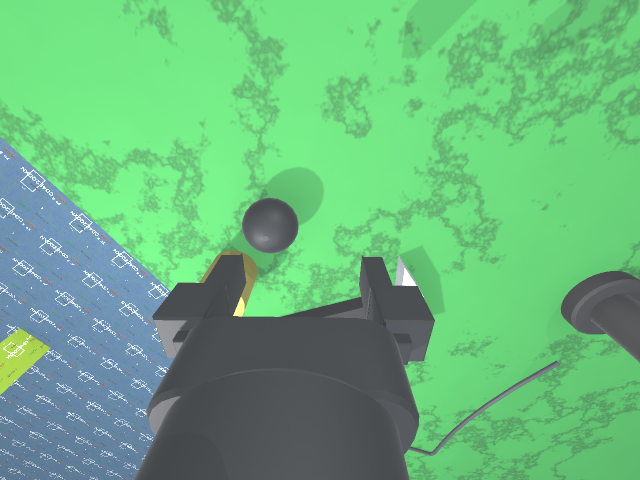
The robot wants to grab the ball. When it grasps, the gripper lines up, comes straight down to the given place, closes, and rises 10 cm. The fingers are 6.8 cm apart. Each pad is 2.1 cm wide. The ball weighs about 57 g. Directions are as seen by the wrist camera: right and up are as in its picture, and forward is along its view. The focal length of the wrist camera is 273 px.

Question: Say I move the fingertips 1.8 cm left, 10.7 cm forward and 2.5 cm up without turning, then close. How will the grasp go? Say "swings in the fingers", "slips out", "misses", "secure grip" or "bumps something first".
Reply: bumps something first

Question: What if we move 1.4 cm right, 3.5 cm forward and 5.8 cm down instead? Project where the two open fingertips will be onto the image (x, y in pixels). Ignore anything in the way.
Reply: [277, 344] and [372, 345]

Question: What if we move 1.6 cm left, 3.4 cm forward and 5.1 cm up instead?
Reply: [234, 192] and [330, 194]

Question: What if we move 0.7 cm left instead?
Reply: [231, 268] and [347, 270]

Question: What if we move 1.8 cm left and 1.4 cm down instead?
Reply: [213, 292] and [329, 294]

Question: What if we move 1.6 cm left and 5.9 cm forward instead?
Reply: [245, 260] and [330, 262]

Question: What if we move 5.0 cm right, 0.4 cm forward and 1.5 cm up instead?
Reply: [328, 242] and [441, 243]

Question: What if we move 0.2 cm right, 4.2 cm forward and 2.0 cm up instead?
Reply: [263, 235] and [355, 236]

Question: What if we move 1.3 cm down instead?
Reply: [244, 291] and [360, 293]
